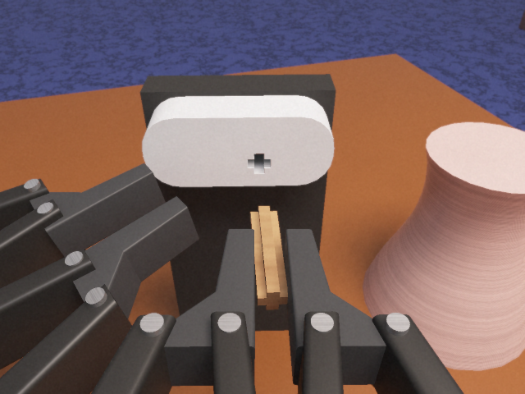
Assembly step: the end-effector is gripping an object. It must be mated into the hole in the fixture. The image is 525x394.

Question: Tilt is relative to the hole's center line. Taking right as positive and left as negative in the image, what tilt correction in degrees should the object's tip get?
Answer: 3.2°
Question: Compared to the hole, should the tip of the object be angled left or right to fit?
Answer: Right.
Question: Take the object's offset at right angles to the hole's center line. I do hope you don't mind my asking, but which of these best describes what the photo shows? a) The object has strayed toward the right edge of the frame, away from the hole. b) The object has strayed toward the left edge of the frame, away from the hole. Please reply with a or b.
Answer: a
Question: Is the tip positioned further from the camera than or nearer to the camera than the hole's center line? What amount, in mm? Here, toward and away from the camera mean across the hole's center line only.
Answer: 1.0 mm nearer
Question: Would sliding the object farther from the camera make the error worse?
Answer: No
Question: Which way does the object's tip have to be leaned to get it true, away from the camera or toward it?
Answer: Away
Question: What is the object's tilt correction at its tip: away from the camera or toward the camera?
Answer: The tip needs 7.1° away from the camera.
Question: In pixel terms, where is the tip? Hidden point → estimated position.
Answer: [263, 215]
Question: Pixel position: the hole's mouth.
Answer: [259, 163]
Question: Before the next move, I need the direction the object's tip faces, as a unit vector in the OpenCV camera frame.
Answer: [-0.08, -0.69, 0.72]
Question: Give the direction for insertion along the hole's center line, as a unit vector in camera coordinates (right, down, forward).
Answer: [-0.02, -0.60, 0.80]
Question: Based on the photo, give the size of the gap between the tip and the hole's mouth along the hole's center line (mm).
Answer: 28.9
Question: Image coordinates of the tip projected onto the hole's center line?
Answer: [260, 218]
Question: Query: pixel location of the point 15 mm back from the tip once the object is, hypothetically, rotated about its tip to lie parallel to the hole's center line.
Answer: [264, 251]
